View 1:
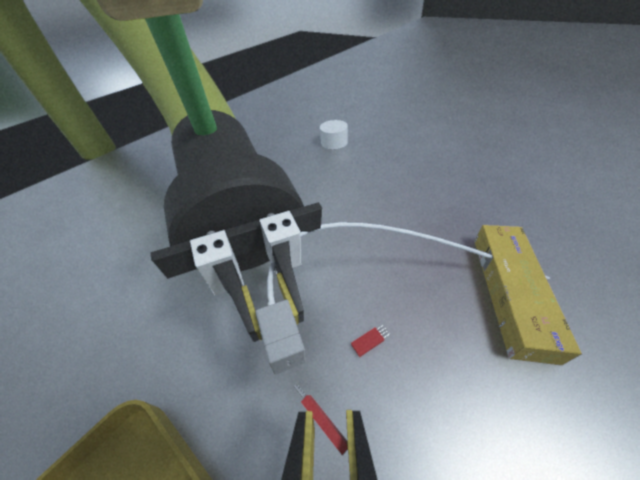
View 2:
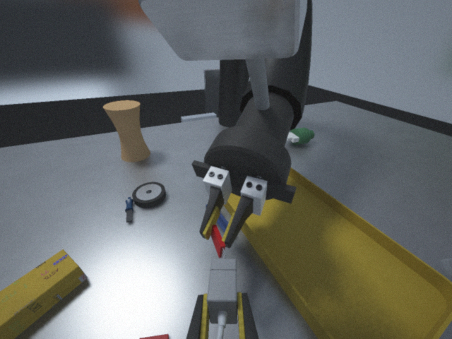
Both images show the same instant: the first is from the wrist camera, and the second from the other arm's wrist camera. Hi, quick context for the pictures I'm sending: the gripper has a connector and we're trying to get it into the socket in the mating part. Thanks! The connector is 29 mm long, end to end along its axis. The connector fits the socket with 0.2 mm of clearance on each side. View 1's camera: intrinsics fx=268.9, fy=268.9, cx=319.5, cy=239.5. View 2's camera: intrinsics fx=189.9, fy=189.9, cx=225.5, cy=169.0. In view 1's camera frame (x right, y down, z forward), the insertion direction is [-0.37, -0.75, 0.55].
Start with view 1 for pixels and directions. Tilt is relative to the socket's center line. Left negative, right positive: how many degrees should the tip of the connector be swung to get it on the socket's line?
21.8°
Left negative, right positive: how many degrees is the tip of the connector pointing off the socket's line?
-21.8°
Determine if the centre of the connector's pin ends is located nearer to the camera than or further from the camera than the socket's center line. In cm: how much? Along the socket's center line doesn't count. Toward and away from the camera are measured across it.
0.14 cm further
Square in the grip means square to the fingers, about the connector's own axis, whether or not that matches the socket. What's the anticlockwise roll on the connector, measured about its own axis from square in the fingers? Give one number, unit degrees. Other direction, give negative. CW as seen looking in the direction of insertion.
+1.5
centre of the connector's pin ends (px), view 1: [296, 385]
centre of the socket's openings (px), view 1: [289, 363]
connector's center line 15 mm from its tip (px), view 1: [320, 416]
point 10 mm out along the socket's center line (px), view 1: [296, 387]
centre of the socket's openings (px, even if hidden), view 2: [224, 270]
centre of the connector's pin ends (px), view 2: [225, 259]
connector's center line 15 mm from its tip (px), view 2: [218, 242]
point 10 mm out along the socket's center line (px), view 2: [225, 256]
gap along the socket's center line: 0.92 cm
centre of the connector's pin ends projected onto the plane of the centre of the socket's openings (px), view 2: [224, 271]
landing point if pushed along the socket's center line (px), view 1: [289, 363]
